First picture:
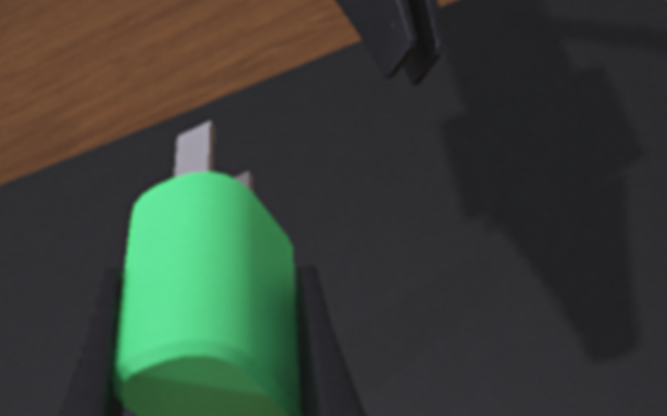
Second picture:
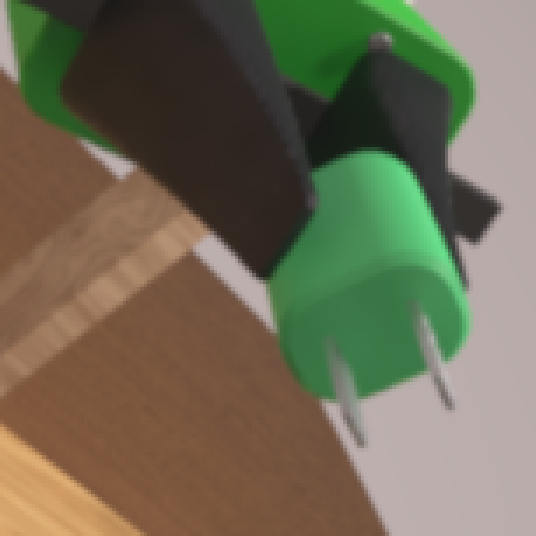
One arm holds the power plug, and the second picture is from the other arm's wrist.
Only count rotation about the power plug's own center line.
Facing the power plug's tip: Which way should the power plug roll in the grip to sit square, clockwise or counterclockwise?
Counterclockwise
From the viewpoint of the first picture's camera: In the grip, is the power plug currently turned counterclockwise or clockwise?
Counterclockwise
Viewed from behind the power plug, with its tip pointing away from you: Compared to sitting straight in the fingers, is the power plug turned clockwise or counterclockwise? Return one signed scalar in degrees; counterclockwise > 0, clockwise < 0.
31
